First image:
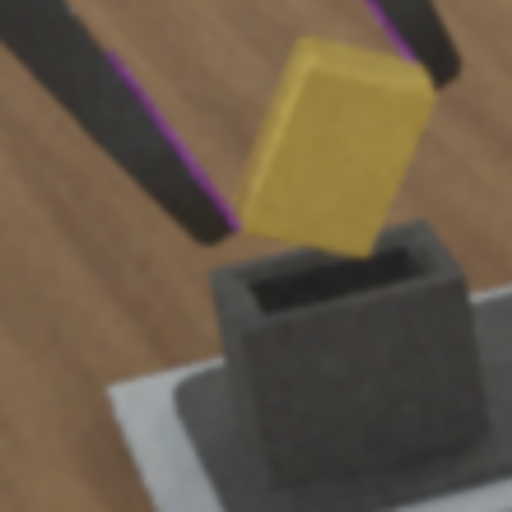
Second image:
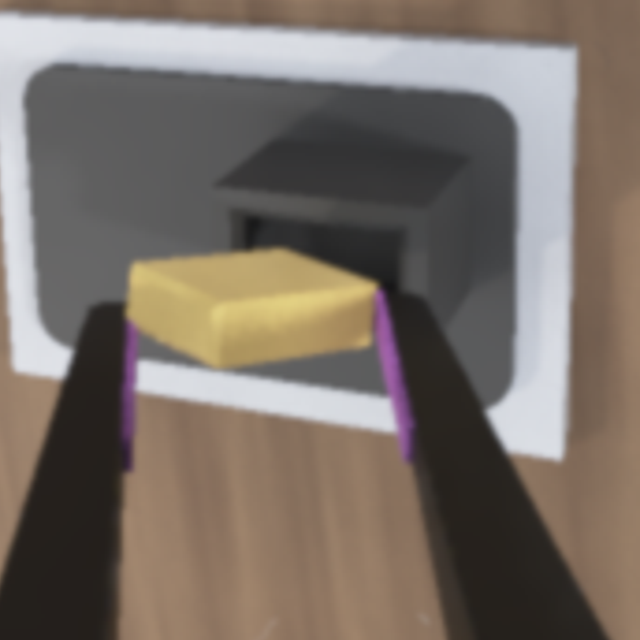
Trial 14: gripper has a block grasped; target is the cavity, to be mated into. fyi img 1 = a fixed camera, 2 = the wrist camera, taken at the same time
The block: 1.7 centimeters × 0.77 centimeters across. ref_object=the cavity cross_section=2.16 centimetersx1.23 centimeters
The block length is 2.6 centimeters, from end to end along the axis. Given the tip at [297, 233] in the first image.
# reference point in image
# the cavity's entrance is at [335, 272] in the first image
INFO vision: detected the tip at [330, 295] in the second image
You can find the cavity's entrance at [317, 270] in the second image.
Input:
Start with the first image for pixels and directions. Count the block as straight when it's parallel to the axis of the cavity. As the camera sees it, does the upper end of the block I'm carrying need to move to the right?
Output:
No

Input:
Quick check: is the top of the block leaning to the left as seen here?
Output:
No.

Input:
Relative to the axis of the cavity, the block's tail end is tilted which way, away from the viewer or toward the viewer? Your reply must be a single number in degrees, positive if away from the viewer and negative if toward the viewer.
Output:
-7.4

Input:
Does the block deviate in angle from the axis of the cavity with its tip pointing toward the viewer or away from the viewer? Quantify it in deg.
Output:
7.4° away

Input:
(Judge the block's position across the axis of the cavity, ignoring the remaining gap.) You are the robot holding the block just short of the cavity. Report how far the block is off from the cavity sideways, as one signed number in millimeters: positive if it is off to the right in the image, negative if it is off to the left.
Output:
-4.0 mm

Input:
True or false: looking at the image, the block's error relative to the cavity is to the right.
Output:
False
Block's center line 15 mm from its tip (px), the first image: [338, 137]
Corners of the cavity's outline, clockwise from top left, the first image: [243, 274], [403, 235], [428, 271], [265, 311]
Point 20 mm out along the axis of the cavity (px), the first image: [312, 131]
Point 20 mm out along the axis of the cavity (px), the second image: [261, 329]
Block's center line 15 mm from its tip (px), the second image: [241, 306]
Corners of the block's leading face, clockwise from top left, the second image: [292, 258], [375, 289], [369, 334], [287, 300]
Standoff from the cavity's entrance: 6.5 mm
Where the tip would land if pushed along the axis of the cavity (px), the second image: [346, 276]
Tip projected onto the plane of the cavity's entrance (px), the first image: [305, 279]
